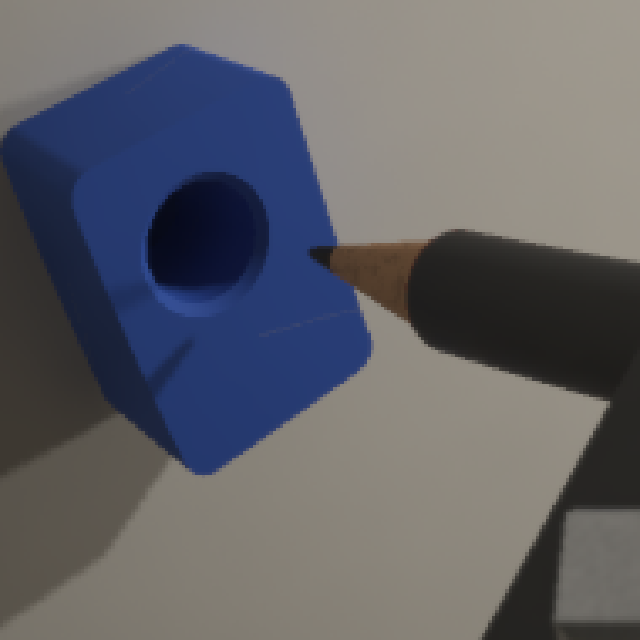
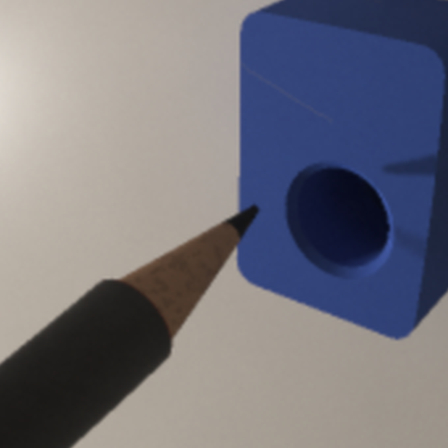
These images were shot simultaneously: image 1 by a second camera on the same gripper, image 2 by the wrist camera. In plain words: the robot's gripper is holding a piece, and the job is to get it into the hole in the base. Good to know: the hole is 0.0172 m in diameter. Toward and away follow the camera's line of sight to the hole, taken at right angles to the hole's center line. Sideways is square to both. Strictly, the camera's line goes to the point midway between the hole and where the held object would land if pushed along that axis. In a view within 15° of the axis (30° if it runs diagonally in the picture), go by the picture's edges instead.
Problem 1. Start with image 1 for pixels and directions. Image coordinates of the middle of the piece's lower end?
[311, 252]
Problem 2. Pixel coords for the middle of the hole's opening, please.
[207, 245]
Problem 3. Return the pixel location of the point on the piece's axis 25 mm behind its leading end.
[424, 283]
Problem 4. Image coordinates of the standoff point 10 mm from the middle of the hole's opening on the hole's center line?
[246, 267]
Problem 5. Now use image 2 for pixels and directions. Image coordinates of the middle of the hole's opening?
[338, 221]
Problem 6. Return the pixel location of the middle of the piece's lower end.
[255, 208]
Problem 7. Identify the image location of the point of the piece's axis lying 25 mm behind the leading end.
[158, 297]
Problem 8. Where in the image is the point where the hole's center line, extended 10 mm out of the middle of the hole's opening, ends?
[307, 246]
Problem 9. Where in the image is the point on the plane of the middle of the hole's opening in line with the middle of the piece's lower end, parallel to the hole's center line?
[287, 186]
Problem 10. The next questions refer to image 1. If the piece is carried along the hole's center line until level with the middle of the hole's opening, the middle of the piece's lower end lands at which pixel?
[271, 232]
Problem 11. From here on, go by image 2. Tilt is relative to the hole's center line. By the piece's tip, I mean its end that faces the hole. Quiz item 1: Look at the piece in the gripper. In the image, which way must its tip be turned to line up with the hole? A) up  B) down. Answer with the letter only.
B
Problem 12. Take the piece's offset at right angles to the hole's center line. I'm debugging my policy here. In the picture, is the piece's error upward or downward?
Upward
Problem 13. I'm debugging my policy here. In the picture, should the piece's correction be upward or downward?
Downward
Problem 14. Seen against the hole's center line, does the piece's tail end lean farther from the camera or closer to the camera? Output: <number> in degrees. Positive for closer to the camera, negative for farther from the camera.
-7
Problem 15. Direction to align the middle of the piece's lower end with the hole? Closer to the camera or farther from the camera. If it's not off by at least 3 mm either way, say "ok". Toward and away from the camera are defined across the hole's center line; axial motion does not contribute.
Closer
